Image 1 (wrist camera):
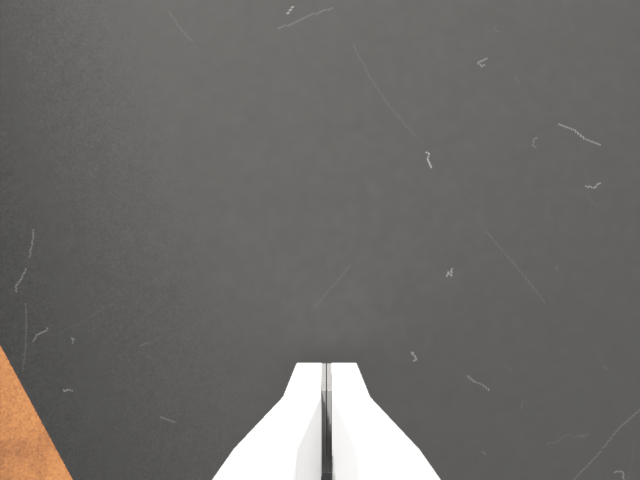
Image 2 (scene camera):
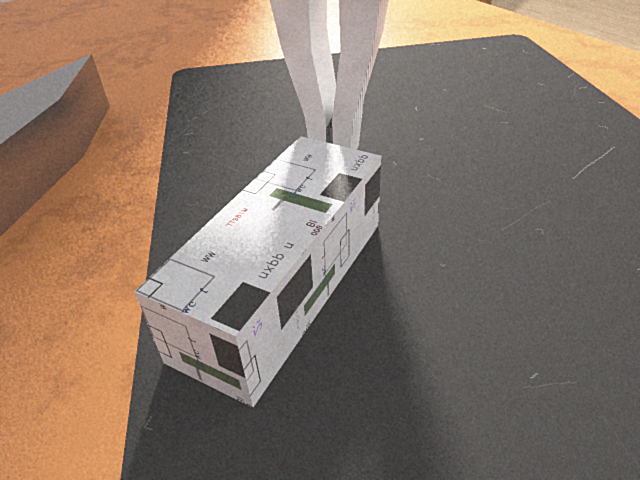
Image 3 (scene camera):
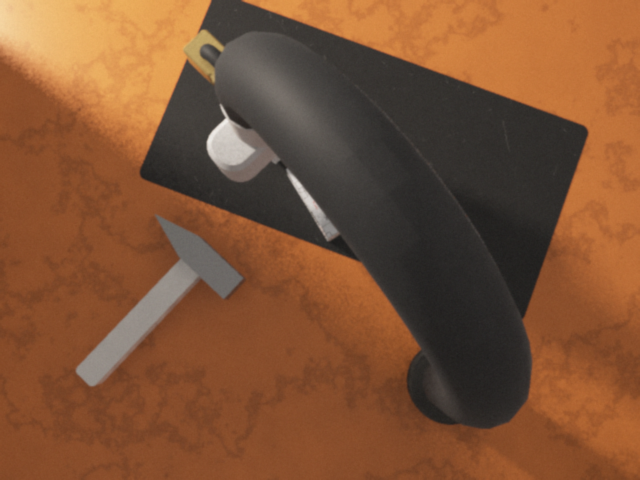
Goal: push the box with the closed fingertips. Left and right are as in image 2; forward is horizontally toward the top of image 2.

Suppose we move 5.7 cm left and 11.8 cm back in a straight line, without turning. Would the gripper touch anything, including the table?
Yes.
